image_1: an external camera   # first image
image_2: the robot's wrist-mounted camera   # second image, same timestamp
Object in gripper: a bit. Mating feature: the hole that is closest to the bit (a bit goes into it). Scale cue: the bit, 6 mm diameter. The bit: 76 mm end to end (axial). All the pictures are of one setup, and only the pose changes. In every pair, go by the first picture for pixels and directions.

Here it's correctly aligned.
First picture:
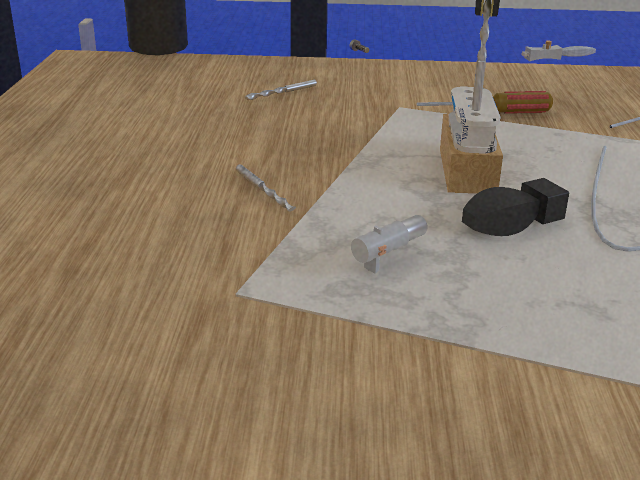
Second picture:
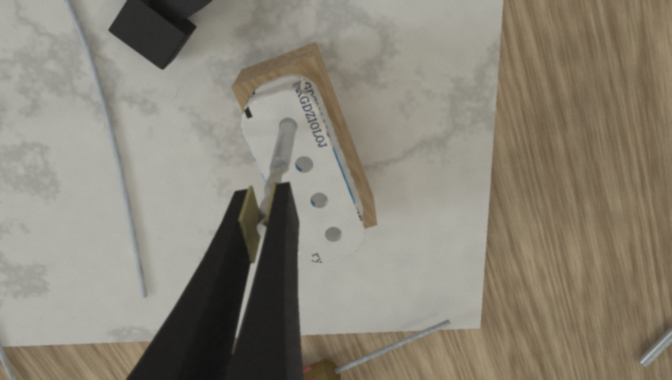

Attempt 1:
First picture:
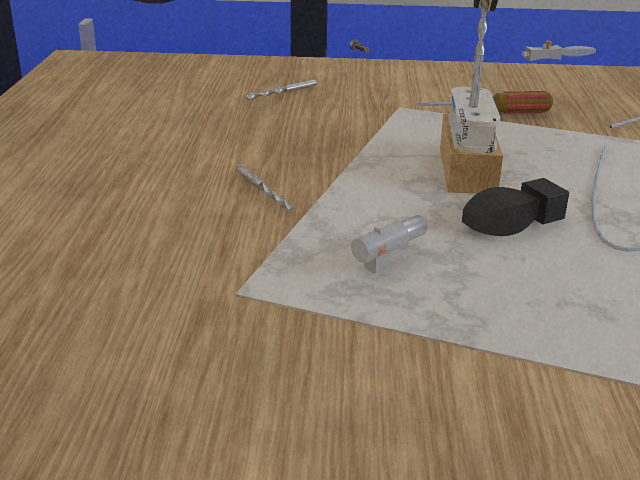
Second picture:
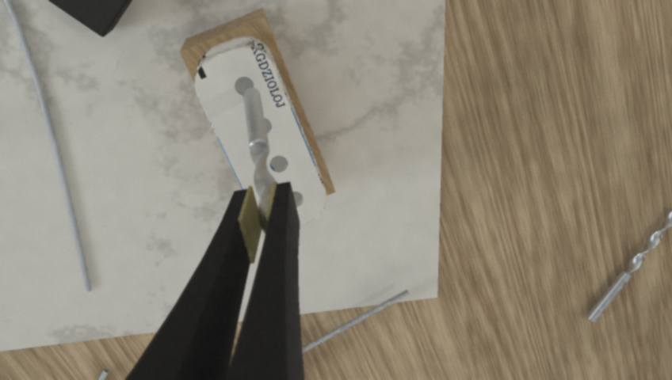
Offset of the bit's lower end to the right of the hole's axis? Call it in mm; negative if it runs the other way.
-2

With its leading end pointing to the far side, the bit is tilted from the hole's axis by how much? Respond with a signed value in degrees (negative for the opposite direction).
-13.4

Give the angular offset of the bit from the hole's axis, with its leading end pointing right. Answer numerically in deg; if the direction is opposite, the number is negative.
-0.1

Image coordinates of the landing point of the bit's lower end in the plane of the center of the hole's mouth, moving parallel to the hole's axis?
(472, 112)

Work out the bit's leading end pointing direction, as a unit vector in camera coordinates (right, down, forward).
[-0.06, 0.96, 0.27]

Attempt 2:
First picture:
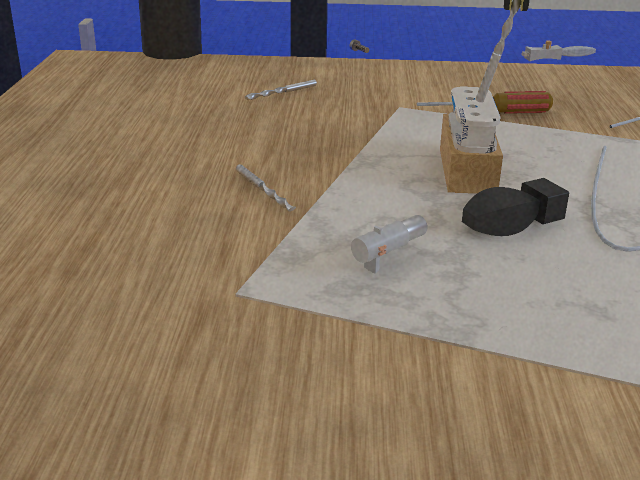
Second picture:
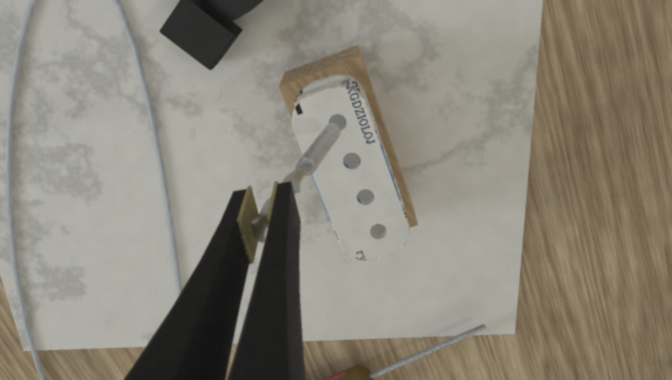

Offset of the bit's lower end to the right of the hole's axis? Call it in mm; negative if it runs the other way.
+2

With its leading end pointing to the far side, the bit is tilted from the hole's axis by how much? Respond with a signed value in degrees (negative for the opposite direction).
+0.4

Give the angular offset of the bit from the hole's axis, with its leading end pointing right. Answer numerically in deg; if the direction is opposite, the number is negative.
-13.7

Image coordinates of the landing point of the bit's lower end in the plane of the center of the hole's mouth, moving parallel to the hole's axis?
(477, 114)

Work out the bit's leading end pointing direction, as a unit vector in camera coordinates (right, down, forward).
[-0.25, 0.82, 0.51]

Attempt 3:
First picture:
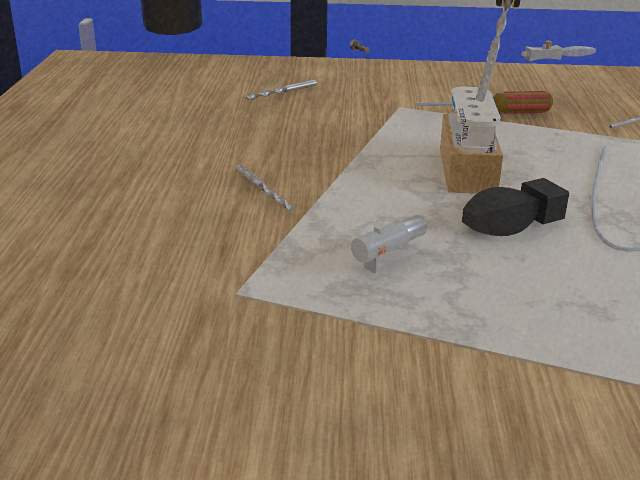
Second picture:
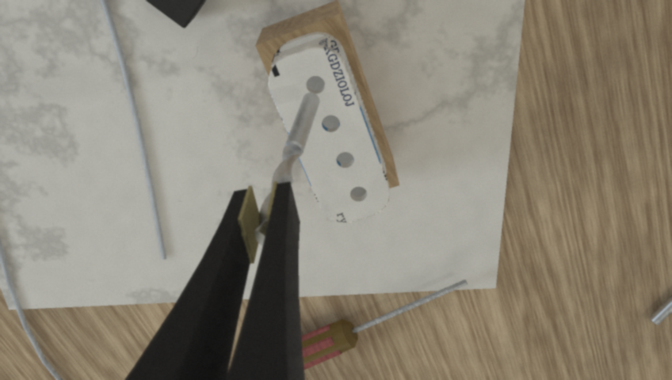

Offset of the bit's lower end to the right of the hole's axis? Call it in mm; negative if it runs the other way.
+2

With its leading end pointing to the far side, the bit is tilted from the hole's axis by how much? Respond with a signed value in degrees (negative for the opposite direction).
-5.3

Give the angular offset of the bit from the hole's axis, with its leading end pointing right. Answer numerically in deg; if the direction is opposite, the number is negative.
-9.2

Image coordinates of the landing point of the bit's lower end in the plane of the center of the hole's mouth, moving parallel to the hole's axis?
(478, 113)

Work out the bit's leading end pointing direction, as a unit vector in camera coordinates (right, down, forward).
[-0.19, 0.89, 0.42]

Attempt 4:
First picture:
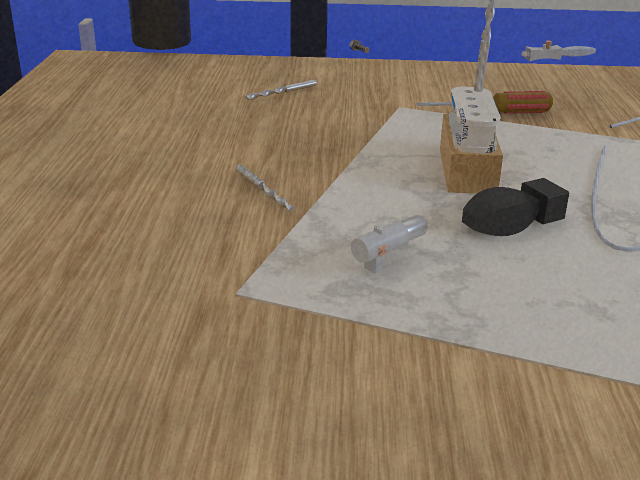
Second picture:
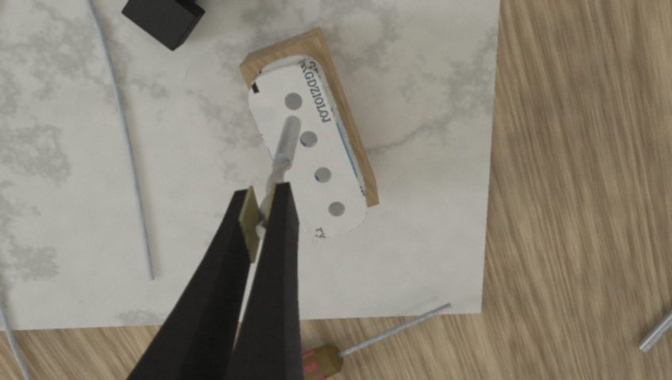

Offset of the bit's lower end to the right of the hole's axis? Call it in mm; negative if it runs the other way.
0

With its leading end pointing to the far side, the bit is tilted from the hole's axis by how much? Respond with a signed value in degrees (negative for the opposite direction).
-3.4

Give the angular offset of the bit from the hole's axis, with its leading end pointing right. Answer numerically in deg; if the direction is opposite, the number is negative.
-2.2

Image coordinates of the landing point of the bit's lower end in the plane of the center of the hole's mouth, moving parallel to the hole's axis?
(475, 112)

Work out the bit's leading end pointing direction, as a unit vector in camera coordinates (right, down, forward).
[-0.06, 0.90, 0.43]

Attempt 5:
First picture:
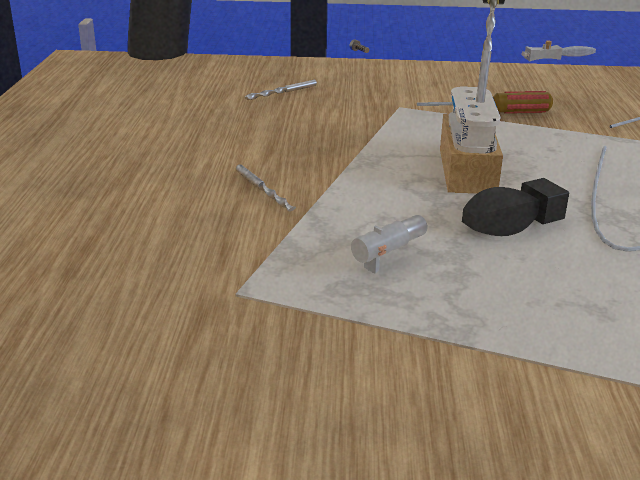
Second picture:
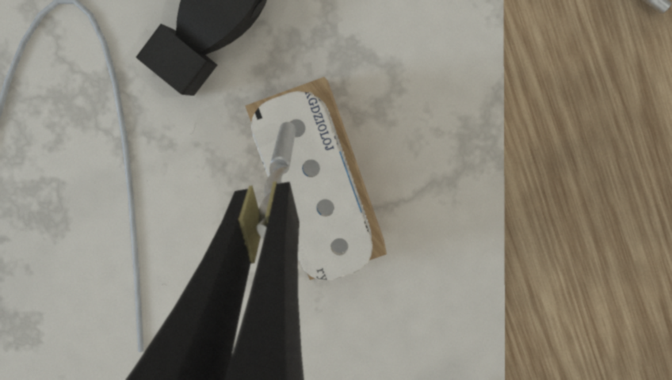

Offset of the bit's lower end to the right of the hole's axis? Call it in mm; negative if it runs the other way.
+2

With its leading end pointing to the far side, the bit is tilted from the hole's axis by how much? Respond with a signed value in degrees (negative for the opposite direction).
-17.7

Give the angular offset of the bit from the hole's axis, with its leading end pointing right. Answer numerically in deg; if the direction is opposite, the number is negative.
-1.1

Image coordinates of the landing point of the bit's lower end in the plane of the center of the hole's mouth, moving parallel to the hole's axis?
(478, 114)

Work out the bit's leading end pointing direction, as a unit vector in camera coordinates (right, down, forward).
[-0.10, 0.98, 0.20]
